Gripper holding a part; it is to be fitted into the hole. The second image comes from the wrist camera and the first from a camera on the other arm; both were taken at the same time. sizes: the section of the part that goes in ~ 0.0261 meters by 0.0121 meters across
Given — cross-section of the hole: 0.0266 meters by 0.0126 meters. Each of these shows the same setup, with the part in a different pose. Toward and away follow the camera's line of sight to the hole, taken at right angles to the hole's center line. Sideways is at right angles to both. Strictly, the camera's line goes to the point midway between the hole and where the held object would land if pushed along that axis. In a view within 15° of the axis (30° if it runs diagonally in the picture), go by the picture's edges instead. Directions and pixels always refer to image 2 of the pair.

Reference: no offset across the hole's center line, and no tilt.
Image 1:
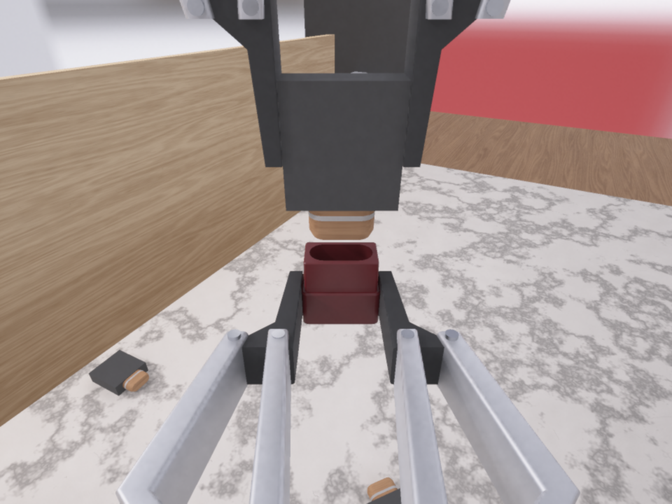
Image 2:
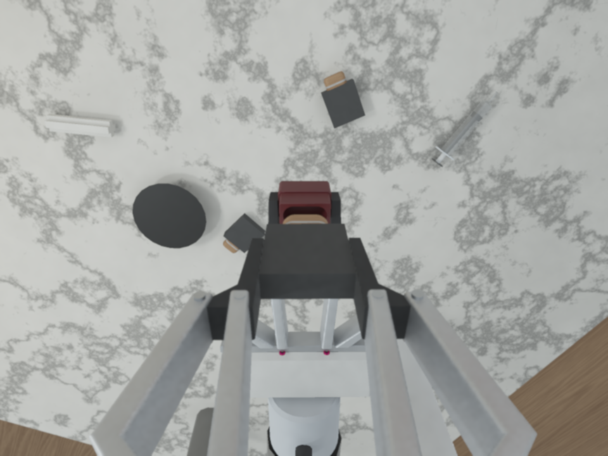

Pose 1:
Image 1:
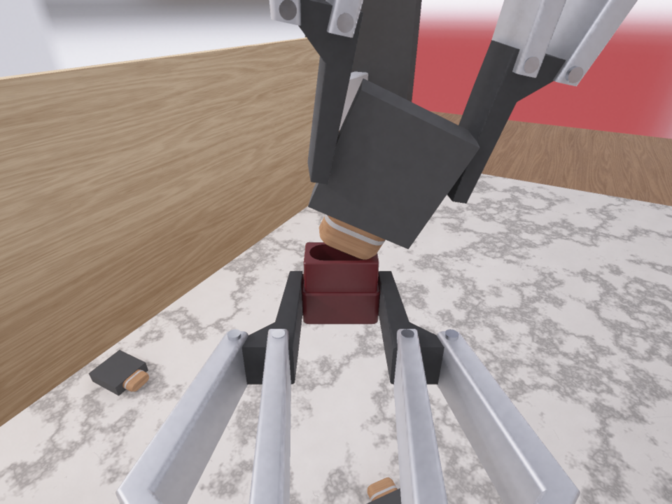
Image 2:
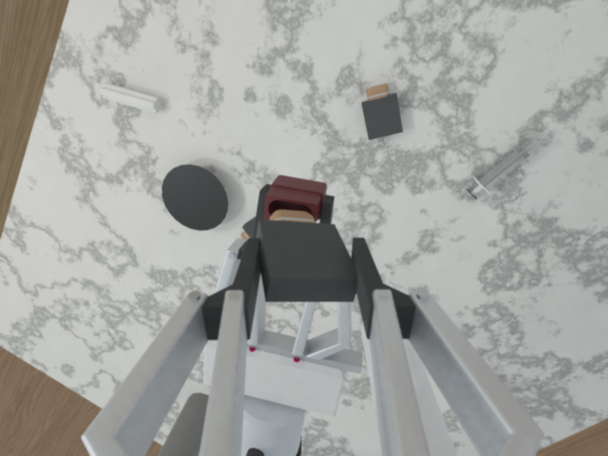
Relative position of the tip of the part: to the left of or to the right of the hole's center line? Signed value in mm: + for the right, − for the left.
2

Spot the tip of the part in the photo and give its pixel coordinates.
(291, 218)

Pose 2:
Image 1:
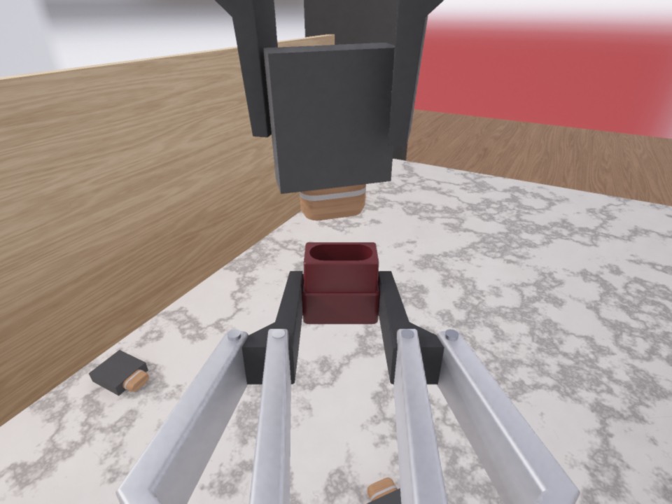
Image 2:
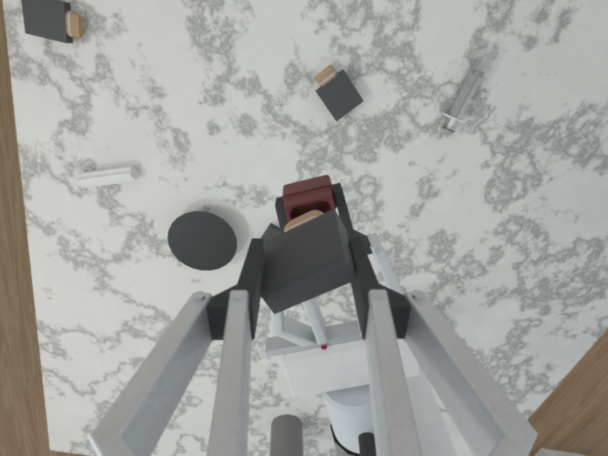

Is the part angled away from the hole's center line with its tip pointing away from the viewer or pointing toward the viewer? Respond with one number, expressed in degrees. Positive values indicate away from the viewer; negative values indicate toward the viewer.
0

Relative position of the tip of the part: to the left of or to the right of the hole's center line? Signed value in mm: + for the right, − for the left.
-4

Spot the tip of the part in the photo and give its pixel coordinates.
(305, 223)

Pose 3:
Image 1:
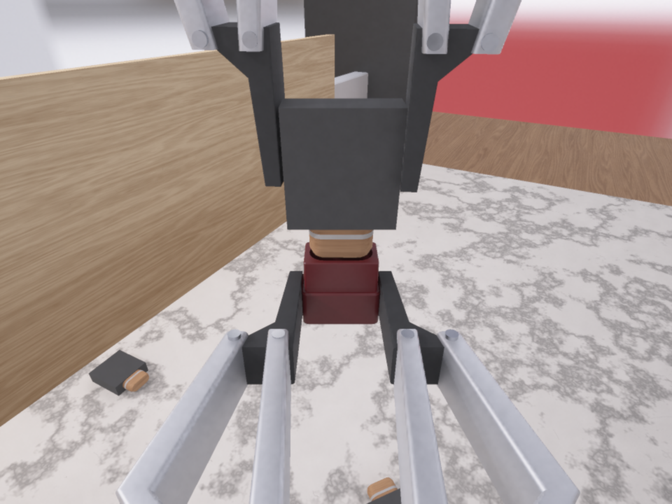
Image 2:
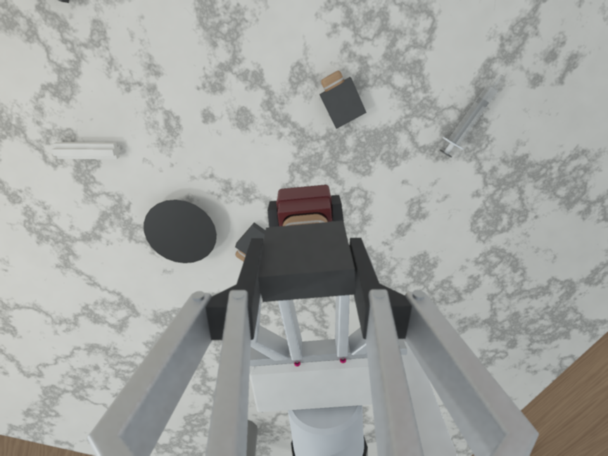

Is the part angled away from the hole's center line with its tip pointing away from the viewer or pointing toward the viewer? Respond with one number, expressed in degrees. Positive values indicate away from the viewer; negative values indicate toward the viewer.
0

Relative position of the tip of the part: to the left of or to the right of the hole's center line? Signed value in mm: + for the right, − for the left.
0

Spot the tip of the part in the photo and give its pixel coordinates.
(305, 223)
